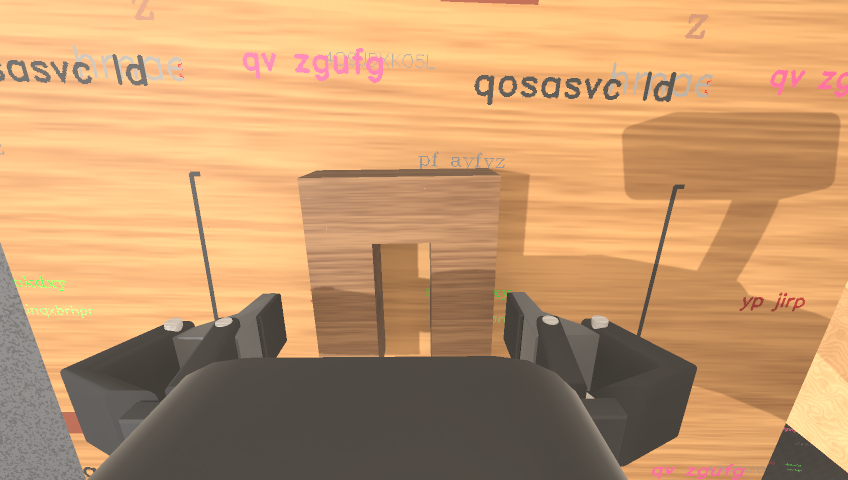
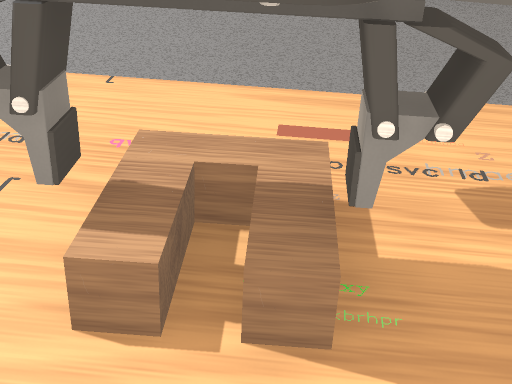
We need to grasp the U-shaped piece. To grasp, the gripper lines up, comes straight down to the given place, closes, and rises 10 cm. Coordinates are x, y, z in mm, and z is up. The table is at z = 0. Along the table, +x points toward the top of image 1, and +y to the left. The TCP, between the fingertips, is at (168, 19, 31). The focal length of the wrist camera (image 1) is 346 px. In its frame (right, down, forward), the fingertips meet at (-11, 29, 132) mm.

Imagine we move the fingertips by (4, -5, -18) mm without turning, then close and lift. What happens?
It's held firmly, and lifts cleanly.

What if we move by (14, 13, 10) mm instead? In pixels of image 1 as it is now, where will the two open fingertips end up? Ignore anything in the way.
(228, 295) and (476, 294)

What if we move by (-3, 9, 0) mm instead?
(262, 325) and (481, 324)

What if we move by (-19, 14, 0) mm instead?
(253, 360) and (465, 358)
